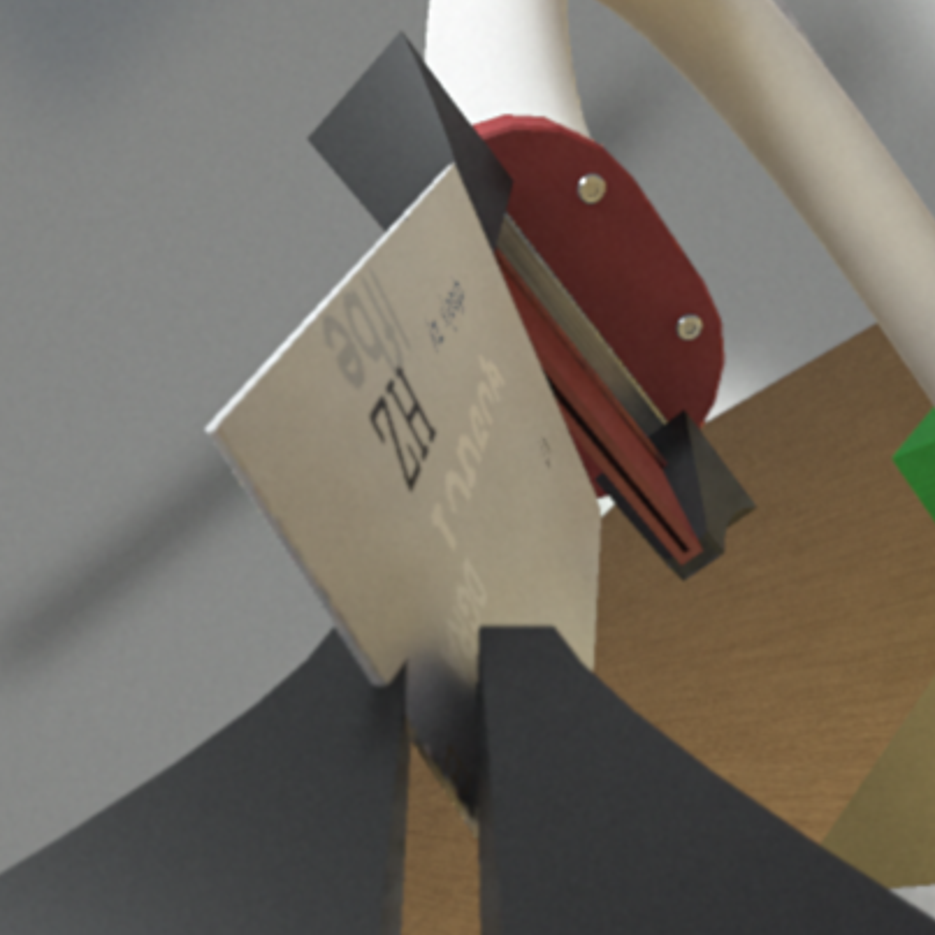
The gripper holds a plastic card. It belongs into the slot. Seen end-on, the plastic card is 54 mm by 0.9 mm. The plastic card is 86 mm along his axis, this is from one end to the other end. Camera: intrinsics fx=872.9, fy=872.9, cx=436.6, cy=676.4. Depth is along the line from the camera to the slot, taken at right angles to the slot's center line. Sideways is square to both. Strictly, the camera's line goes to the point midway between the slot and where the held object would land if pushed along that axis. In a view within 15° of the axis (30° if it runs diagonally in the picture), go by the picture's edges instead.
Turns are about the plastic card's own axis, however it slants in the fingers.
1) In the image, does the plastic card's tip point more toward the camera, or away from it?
Away
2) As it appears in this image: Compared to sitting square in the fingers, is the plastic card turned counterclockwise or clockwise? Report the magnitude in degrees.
Counterclockwise, 28 deg
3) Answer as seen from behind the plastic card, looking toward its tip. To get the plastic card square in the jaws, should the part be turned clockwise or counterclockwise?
Clockwise
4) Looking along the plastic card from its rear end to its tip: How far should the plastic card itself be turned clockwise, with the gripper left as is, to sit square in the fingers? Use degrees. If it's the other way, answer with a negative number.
+28
